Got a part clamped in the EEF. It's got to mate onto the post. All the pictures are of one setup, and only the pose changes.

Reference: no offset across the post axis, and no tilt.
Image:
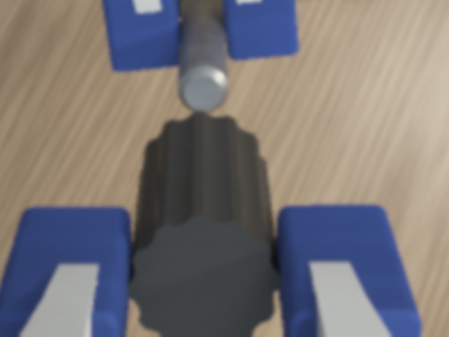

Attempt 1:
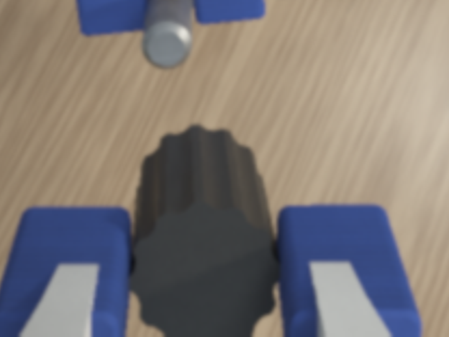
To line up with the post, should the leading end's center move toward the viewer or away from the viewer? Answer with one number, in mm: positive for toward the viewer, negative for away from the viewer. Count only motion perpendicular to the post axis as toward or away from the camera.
7.5
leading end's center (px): (199, 186)
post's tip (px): (166, 48)
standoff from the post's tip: 23.3 mm

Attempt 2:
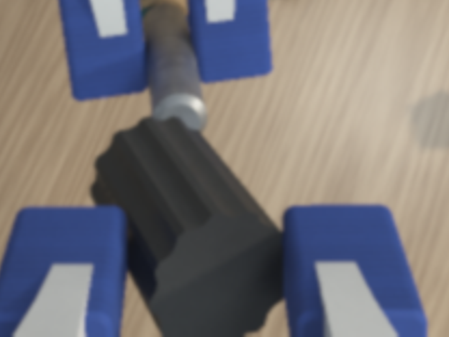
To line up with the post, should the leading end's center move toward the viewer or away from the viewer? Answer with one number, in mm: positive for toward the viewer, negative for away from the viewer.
0.7
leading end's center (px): (151, 175)
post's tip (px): (180, 123)
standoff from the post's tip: 10.4 mm

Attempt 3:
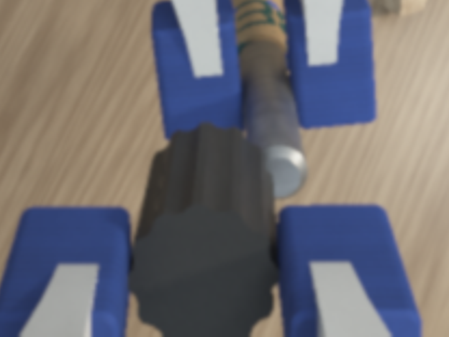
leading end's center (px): (210, 183)
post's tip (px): (278, 177)
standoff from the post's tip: 1.0 mm

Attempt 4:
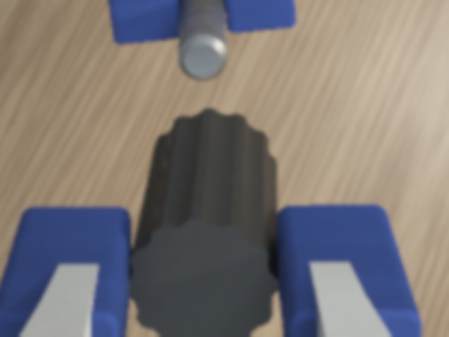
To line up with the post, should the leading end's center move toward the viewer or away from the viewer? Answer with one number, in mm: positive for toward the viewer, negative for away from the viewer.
2.1
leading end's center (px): (213, 166)
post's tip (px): (202, 60)
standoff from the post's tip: 25.1 mm

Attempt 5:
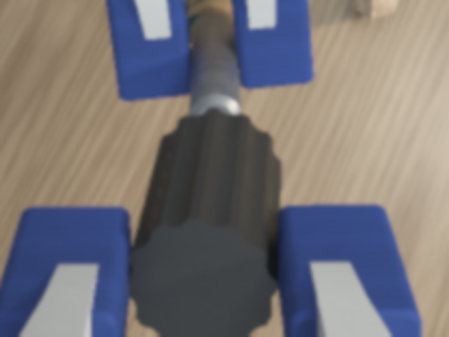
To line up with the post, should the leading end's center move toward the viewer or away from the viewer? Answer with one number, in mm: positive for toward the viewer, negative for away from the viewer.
-1.2
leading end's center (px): (218, 166)
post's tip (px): (215, 122)
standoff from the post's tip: 14.1 mm

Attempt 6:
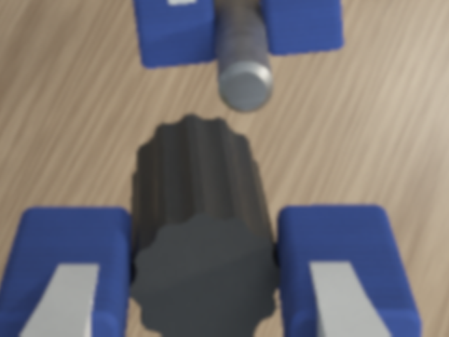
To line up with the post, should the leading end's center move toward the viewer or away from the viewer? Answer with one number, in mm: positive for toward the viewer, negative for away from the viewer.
5.8
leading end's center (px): (195, 173)
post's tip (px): (245, 90)
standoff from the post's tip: 9.0 mm

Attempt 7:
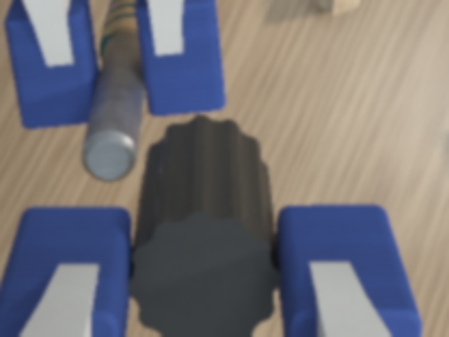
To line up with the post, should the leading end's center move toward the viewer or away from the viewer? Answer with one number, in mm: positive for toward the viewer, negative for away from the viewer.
-2.9
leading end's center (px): (205, 174)
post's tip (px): (108, 160)
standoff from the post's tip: 6.9 mm
